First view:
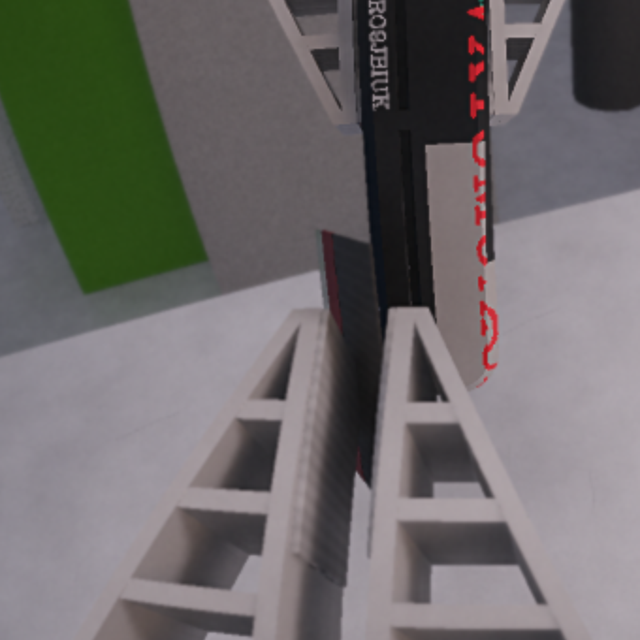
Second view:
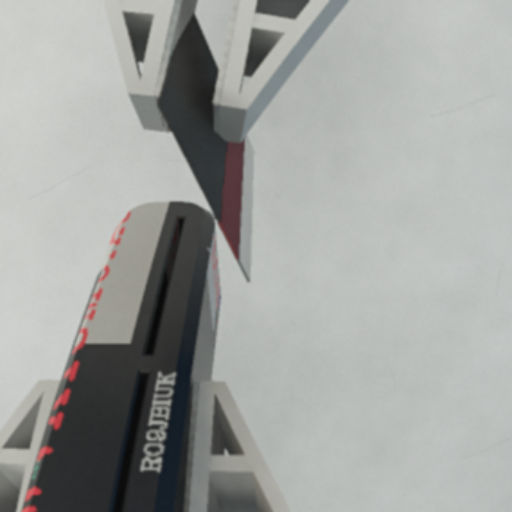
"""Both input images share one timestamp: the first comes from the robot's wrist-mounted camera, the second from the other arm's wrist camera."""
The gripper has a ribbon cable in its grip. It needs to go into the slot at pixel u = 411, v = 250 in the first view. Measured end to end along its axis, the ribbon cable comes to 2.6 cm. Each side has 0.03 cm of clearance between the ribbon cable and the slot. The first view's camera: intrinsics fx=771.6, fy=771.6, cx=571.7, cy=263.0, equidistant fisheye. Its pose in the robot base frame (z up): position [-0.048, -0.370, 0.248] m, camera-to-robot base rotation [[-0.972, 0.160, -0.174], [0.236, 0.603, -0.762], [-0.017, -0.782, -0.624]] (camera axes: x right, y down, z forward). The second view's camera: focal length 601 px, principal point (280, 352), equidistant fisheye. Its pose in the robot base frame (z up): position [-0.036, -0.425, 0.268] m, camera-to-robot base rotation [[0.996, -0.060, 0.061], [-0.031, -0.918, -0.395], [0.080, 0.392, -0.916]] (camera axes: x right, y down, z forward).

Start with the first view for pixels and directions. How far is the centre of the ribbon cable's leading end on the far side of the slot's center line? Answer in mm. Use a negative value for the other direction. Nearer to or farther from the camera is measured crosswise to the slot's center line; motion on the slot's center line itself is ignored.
11.8

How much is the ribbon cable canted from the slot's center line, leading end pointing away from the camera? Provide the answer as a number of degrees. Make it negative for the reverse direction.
12

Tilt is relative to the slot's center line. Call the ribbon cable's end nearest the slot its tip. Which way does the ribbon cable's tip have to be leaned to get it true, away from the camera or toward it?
Toward

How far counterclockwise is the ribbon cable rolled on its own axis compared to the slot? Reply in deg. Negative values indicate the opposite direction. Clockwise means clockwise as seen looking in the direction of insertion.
0

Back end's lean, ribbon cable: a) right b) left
a

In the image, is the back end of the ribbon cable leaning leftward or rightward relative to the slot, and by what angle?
Rightward, 15°

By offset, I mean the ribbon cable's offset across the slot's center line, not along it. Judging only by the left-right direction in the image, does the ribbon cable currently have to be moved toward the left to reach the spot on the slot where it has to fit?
No

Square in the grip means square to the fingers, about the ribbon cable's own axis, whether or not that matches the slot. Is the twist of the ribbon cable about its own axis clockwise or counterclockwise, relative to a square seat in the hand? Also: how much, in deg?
counterclockwise, 4°

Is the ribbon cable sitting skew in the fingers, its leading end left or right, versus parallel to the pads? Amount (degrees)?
left, 28°
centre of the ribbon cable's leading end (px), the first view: (329, 344)
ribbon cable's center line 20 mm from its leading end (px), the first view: (371, 385)
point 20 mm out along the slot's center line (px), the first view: (414, 302)
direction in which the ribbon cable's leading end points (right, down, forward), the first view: [-0.49, -0.09, 0.87]
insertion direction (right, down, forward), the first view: [-0.21, -0.27, 0.94]
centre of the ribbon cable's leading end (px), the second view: (251, 208)
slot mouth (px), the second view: (166, 275)
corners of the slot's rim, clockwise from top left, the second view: (177, 217), (183, 217), (152, 351), (144, 351)
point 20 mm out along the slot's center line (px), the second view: (146, 134)
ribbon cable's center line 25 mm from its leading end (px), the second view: (179, 51)
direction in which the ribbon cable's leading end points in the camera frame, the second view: [0.29, 0.57, 0.77]
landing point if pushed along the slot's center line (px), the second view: (251, 232)
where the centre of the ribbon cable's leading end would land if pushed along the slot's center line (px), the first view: (332, 333)
